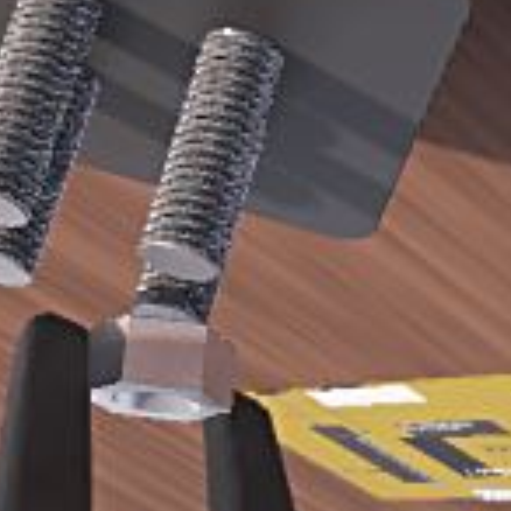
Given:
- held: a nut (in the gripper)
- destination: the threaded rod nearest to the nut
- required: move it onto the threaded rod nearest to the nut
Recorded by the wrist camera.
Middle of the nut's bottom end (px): (163, 335)
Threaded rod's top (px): (168, 320)
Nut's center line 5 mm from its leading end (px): (157, 384)
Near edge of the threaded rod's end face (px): (172, 308)
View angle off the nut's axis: 75°
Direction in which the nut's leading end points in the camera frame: [0.10, -0.96, 0.28]
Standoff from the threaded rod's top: 3 mm
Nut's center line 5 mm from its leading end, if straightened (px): (148, 382)
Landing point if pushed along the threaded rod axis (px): (170, 310)
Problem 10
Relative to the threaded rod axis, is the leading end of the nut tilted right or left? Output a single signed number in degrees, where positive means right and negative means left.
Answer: -10
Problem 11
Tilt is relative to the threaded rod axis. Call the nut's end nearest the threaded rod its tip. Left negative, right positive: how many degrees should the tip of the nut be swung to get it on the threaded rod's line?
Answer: 10°
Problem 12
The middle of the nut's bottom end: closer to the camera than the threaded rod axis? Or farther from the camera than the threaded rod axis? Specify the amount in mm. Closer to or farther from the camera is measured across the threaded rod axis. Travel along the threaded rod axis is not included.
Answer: Closer, 3 mm
